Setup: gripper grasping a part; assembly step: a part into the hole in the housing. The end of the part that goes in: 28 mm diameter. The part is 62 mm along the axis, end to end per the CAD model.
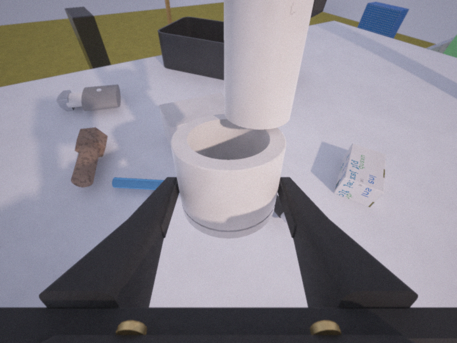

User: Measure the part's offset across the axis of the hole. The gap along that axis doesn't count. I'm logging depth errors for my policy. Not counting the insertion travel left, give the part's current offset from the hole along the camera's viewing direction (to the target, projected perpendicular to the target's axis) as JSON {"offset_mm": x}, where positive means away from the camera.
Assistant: {"offset_mm": 17}
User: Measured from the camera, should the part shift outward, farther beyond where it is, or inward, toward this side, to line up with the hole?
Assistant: Inward
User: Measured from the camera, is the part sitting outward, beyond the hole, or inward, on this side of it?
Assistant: Outward
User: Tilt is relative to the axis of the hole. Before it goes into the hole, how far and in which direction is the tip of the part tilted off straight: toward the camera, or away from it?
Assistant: 2° away from the camera
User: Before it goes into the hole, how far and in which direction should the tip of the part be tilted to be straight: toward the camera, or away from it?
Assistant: 2° toward the camera
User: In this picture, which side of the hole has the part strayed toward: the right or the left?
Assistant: It has strayed toward the right.
